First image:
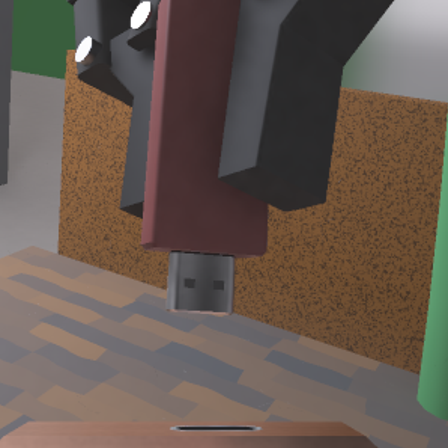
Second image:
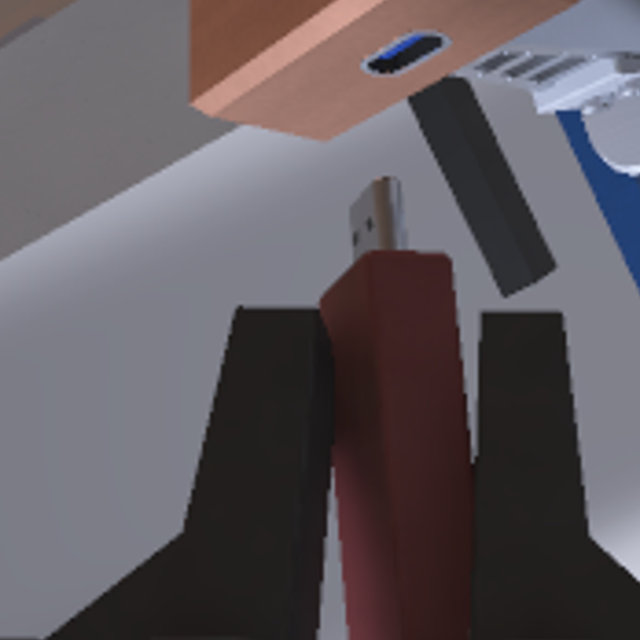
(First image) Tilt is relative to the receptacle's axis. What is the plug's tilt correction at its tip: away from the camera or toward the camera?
The tip needs 2° toward the camera.

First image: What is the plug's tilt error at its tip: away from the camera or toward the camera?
The tip is off by 2° away from the camera.

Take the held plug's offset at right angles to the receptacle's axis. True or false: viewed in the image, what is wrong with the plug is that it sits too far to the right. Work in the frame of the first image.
False

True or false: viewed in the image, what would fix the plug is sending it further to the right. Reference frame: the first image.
True

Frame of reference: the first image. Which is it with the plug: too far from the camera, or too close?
Too far from the camera, 2.4 mm.

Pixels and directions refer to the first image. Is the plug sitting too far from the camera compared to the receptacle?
Yes

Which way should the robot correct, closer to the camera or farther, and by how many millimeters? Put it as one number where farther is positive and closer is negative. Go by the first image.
-2.4 mm

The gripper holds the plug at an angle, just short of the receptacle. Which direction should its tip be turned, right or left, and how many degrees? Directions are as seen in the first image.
Right, 3 degrees

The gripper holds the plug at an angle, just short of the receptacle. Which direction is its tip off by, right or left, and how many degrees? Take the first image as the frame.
Left, 3 degrees
